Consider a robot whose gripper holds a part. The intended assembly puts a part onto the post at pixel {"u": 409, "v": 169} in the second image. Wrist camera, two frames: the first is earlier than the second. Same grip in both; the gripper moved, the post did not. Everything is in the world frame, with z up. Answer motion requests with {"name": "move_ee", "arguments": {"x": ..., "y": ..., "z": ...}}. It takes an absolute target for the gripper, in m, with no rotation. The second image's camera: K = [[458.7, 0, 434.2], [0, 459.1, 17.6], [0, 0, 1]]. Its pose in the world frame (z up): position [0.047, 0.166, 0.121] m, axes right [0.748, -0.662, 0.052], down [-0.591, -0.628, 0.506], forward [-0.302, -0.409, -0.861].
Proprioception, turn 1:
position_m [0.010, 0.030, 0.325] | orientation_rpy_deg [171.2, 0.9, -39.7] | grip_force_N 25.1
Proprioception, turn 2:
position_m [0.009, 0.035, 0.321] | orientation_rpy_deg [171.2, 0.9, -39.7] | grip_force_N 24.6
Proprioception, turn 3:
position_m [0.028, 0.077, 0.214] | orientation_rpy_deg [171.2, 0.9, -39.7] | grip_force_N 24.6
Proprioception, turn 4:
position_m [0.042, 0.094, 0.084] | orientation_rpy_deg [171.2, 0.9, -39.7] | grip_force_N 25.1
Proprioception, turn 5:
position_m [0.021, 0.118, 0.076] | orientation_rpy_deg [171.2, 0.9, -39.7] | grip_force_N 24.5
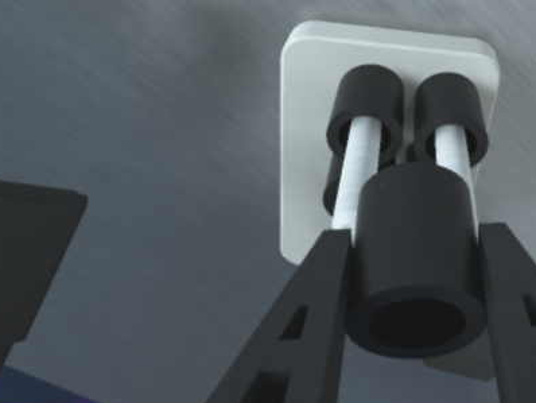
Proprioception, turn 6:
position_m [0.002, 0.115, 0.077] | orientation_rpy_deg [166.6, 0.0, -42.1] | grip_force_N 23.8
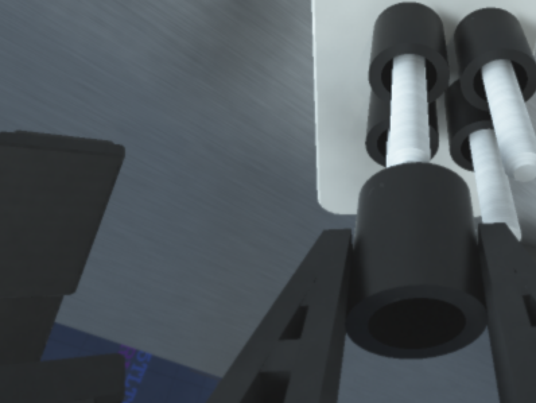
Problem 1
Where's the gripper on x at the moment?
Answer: 0.002

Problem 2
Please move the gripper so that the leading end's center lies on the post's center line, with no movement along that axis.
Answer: {"name": "move_ee", "arguments": {"x": 0.001, "y": 0.116, "z": 0.077}}

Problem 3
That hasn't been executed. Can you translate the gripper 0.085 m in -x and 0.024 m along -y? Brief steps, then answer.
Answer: Now at [0.002, 0.115, 0.077]
Move by [-0.085, -0.024, 0.000]
x: 0.002 - 0.085 = -0.083
y: 0.115 - 0.024 = 0.091
z: 0.077 + 0.000 = 0.077
So: {"name": "move_ee", "arguments": {"x": -0.083, "y": 0.091, "z": 0.077}}

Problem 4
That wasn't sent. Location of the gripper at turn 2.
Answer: [0.009, 0.035, 0.321]
